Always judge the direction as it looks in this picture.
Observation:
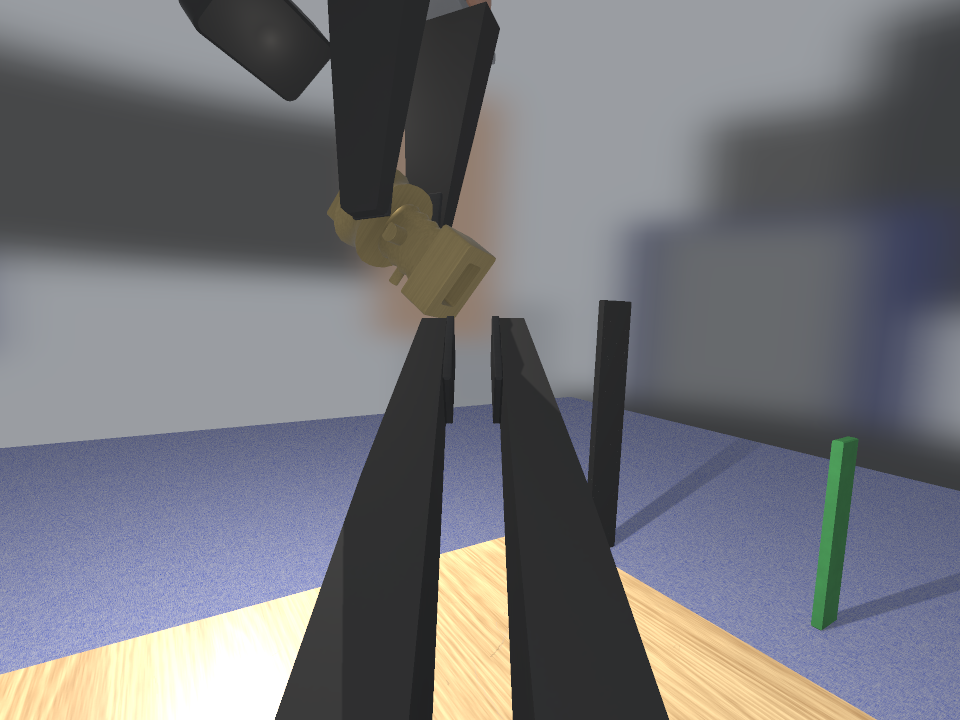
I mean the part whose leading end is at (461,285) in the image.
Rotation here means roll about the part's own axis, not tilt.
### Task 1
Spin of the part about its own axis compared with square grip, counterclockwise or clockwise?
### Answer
Counterclockwise
